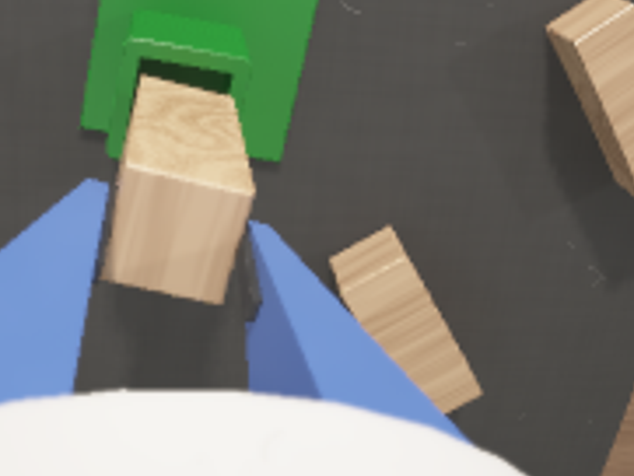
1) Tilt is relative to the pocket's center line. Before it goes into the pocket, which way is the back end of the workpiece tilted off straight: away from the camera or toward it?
The back end is tilted 2° toward the camera.
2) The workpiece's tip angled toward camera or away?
away
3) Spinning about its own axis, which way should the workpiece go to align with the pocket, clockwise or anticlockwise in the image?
It should go anticlockwise.
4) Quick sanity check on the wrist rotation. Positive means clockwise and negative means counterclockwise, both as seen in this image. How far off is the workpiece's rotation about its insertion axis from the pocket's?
4°
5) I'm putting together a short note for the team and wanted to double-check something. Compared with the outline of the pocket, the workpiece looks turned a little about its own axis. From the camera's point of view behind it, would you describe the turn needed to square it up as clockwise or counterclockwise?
Counterclockwise
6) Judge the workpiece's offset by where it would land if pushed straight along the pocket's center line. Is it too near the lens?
No
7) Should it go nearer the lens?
Yes
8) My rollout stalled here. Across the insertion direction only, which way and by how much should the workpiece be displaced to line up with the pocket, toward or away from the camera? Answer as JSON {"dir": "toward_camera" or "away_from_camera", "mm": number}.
{"dir": "toward_camera", "mm": 2}
